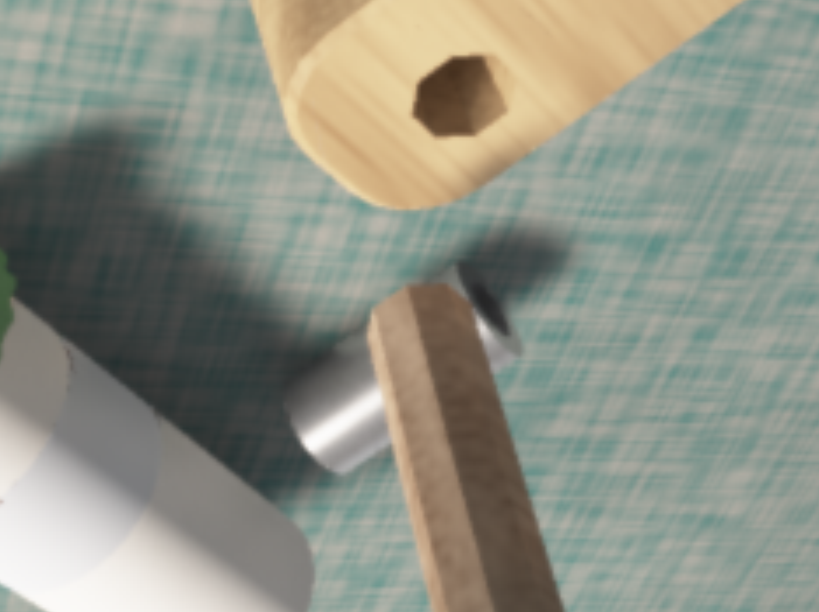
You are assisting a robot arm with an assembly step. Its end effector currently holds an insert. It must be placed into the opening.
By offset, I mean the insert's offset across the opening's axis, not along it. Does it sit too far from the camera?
Yes.
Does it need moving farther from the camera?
No.
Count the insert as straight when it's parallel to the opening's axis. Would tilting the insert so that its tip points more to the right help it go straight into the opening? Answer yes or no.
no
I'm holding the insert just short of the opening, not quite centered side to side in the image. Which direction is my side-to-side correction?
Rightward.
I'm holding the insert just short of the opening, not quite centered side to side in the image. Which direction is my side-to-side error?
Leftward.
